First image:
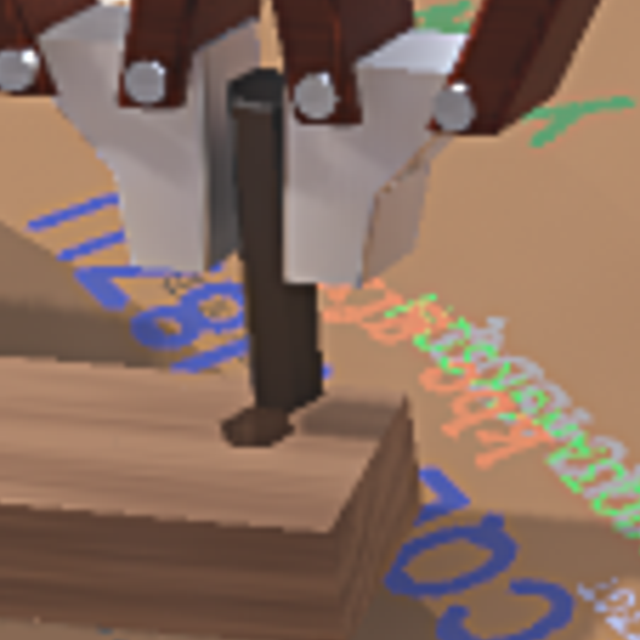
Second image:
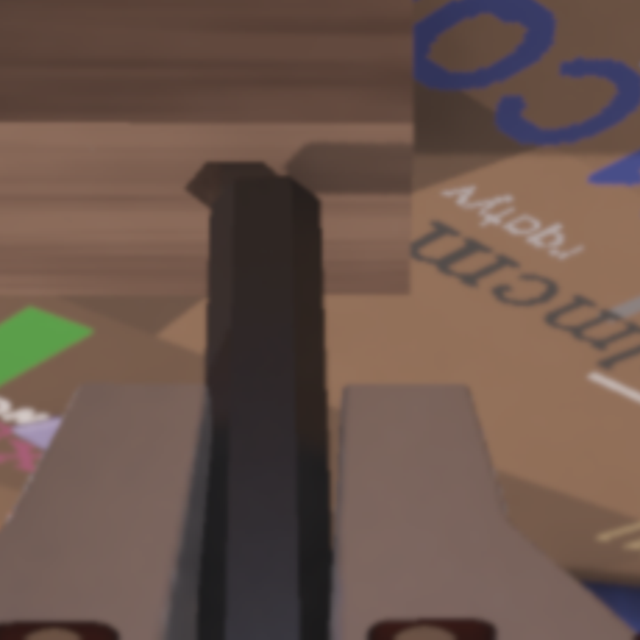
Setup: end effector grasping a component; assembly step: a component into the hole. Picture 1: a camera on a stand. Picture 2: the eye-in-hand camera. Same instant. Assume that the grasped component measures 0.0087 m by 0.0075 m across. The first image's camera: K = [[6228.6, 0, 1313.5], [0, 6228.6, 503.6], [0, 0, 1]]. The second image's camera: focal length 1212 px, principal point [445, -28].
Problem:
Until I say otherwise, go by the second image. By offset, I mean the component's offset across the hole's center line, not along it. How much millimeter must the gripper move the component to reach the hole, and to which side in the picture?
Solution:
2.1 mm to the left
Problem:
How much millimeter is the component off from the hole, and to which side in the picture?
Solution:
2.1 mm to the right
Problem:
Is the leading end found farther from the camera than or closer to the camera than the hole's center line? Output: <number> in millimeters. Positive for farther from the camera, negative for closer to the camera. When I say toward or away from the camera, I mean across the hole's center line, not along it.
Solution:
-3.4
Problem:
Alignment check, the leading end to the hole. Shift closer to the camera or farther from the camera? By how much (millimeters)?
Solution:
Farther, 3.4 mm
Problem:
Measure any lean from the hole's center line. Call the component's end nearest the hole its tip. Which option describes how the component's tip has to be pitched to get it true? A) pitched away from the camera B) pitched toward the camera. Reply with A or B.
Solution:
A
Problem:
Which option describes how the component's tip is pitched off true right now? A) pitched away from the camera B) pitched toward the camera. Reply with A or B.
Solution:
B
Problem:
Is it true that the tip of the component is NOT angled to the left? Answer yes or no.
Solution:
no
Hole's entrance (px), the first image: [258, 426]
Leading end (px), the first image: [287, 393]
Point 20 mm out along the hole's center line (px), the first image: [235, 272]
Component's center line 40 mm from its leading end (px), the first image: [264, 90]
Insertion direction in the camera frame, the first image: [0.03, 0.82, 0.57]
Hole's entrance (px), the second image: [239, 189]
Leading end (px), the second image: [265, 197]
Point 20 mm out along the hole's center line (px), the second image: [212, 432]
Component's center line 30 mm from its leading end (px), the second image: [266, 618]
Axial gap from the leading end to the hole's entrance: 2.6 mm
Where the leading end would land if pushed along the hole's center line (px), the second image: [268, 168]
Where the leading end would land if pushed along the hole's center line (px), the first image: [290, 413]
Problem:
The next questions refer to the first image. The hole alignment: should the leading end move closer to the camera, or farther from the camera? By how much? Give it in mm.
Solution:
Closer, 1.8 mm
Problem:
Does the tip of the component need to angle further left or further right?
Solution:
Further right
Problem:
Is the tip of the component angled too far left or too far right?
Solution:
Too far left
